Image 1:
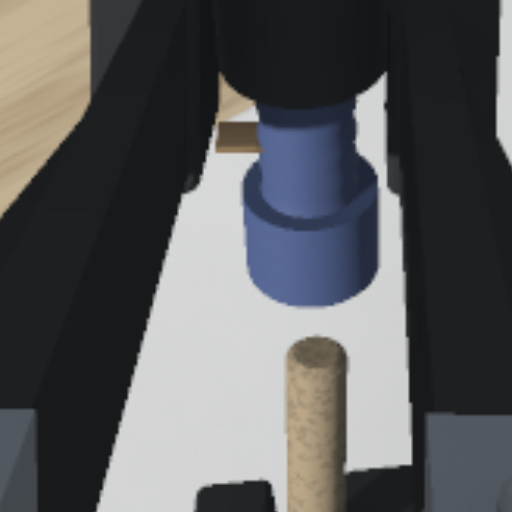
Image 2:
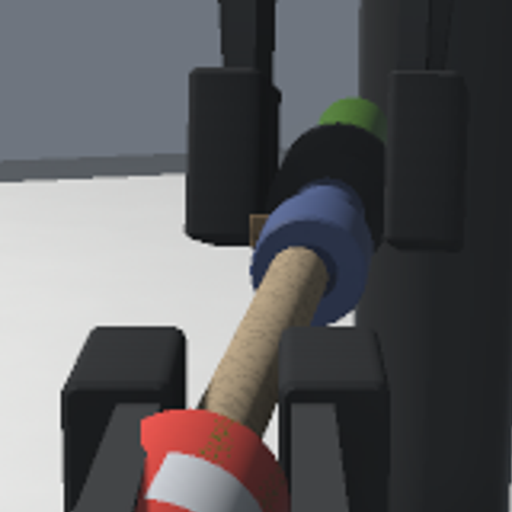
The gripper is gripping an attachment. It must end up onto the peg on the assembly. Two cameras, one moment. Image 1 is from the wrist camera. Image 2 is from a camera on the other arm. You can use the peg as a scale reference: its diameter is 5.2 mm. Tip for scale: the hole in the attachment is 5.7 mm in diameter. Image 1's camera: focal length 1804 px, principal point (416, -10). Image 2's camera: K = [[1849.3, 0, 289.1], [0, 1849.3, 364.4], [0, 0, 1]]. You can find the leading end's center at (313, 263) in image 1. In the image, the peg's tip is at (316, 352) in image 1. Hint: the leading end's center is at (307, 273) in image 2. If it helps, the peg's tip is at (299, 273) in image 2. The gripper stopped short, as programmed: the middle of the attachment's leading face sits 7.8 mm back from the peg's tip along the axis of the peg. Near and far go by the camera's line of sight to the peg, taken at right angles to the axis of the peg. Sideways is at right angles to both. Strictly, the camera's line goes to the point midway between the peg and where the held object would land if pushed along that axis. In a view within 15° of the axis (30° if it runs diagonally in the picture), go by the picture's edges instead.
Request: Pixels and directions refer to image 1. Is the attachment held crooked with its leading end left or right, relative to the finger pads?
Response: right
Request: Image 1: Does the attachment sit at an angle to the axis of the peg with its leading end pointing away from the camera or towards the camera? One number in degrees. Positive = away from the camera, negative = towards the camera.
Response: 0.0
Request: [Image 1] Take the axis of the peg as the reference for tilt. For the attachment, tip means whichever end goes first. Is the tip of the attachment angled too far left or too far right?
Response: Too far right
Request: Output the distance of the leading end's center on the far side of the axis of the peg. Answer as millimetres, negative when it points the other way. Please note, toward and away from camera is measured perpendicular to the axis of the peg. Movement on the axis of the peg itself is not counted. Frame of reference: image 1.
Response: 2.5
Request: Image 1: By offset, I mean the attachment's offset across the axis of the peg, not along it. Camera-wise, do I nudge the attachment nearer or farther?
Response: nearer
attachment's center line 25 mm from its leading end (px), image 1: (302, 18)
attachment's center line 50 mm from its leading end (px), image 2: (349, 147)
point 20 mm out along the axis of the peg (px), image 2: (327, 213)
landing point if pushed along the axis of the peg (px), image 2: (296, 299)
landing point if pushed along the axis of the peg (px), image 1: (313, 331)
